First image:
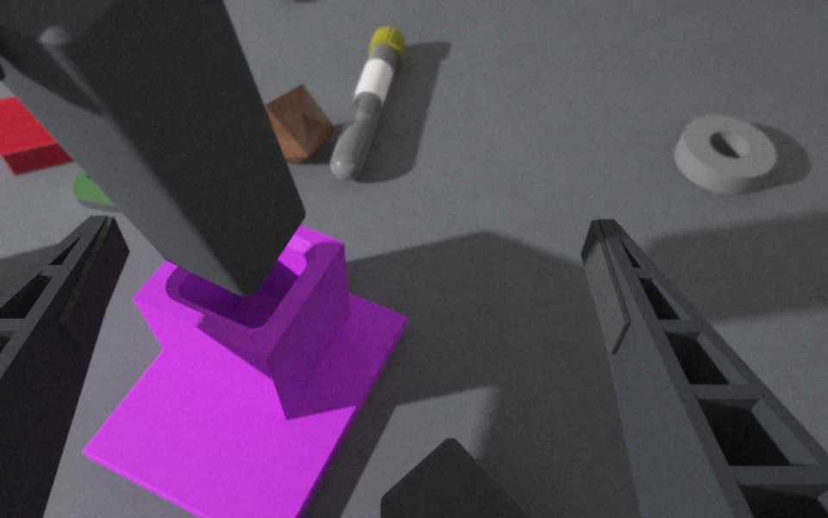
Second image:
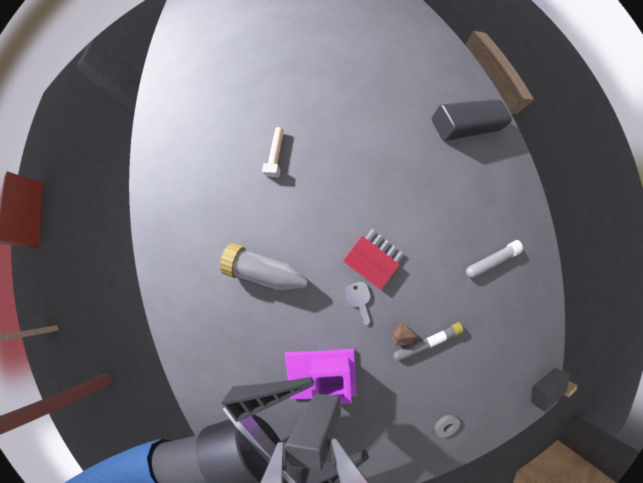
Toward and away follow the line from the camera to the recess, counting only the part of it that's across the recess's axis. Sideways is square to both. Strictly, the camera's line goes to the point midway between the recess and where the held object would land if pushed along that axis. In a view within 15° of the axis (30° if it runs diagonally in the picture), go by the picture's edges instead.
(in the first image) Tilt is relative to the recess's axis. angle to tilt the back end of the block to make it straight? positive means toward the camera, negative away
-7.7°

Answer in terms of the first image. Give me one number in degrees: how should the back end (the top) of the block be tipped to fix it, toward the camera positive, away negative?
-7.7°

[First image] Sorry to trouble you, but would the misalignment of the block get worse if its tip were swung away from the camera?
Yes

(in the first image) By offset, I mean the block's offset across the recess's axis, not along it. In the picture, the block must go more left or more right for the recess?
More left

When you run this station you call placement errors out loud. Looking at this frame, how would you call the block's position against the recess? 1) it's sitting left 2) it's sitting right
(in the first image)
2

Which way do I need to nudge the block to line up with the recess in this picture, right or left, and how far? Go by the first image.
Left, 0.8 mm

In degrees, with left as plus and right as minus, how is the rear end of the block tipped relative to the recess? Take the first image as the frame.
+8.3°

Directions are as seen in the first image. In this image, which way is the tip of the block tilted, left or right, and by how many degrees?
Right, 8.3 degrees

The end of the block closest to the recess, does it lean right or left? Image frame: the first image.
It leans right.

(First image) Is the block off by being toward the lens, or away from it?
Toward the lens, 5.0 mm.

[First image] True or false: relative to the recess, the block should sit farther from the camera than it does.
True

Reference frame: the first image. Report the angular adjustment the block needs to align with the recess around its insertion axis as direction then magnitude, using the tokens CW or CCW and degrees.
CCW 1.9

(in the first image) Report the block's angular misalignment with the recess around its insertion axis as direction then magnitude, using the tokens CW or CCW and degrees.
CW 1.9

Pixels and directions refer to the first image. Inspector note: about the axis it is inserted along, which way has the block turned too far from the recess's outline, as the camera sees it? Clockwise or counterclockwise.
clockwise
